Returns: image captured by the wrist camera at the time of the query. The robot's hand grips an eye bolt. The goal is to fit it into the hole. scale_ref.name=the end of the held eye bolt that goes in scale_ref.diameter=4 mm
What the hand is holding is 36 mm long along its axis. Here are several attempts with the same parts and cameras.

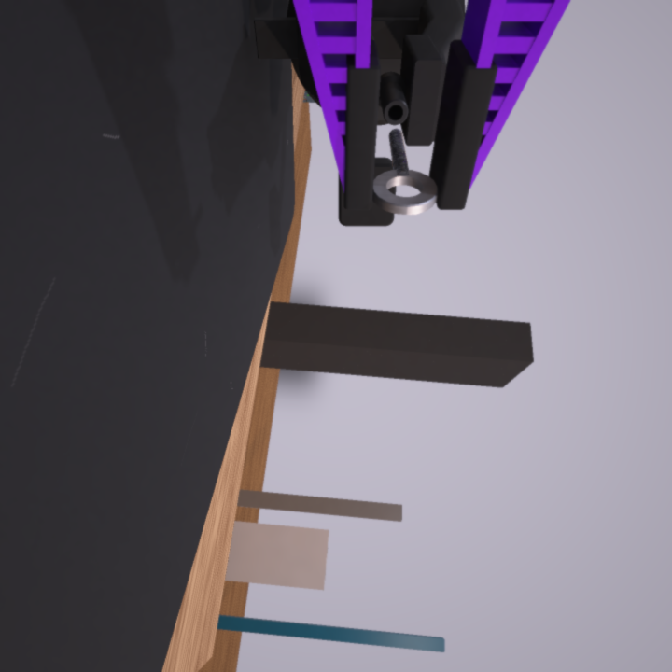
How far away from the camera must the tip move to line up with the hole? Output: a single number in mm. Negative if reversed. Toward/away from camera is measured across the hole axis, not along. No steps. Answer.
-0.3
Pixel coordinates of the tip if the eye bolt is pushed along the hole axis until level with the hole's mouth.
x=391, y=115

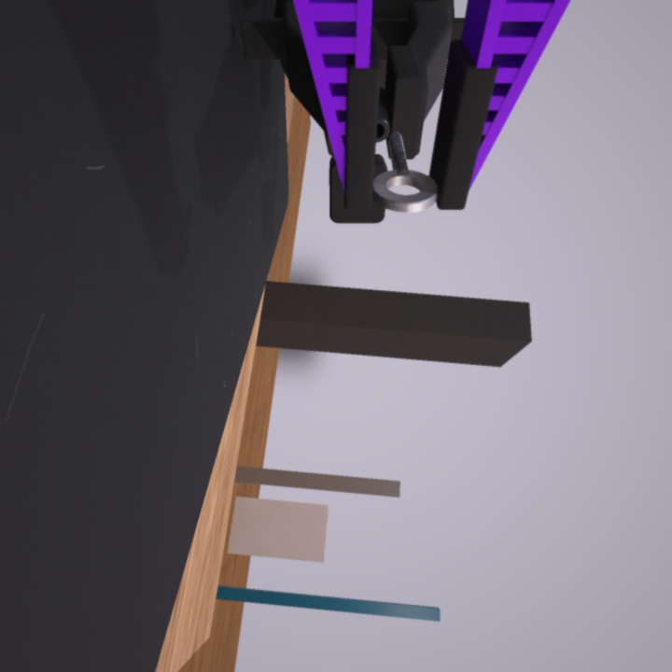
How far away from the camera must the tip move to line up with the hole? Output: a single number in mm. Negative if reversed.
2.4
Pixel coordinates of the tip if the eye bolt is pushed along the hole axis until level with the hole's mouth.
x=391, y=119
